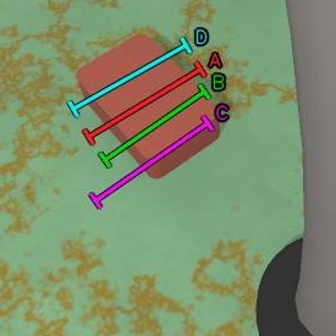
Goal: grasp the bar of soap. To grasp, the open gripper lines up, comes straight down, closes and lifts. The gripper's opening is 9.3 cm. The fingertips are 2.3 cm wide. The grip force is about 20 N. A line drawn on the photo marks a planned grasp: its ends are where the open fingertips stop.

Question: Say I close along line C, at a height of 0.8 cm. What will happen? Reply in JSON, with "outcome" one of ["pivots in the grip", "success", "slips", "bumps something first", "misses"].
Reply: {"outcome": "bumps something first"}
